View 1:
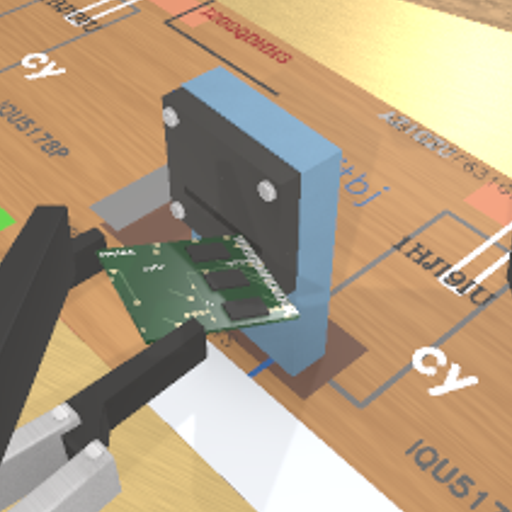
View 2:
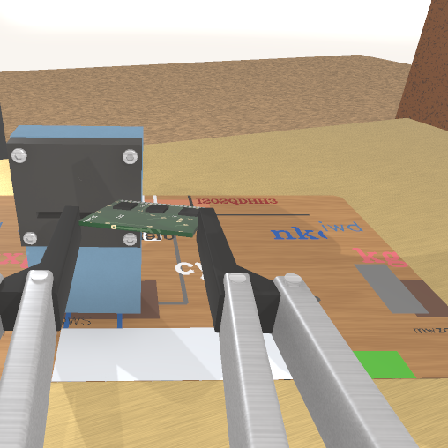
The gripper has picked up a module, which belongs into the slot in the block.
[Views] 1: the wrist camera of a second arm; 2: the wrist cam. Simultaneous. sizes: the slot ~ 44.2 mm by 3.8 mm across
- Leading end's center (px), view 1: (269, 274)
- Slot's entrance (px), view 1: (222, 220)
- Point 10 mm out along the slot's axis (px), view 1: (200, 232)
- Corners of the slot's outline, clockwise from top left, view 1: (184, 185), (262, 249), (262, 256), (185, 193)
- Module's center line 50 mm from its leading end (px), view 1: (124, 294)
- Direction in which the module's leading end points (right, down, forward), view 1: [0.85, -0.12, 0.52]
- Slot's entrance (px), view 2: (80, 215)
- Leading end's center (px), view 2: (162, 205)
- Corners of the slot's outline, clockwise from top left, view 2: (35, 211), (124, 212), (124, 219), (36, 218)
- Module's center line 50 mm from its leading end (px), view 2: (134, 228)
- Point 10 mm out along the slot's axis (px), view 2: (77, 224)
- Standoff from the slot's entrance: 13 mm
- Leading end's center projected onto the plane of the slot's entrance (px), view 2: (161, 193)
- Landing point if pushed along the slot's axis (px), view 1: (298, 255)
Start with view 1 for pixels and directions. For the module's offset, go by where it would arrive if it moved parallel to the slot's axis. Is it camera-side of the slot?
Yes.
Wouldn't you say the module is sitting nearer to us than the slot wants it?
Yes
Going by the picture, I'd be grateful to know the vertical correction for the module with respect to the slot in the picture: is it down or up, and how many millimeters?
Up, 24 mm
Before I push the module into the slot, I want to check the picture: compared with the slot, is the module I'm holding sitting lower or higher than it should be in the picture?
lower
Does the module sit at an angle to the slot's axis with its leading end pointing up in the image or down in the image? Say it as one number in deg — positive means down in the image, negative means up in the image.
21
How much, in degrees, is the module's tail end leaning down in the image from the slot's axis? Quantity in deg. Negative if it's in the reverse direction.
-21
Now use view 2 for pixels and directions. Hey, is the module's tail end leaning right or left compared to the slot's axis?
Left
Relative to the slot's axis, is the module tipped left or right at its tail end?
Left
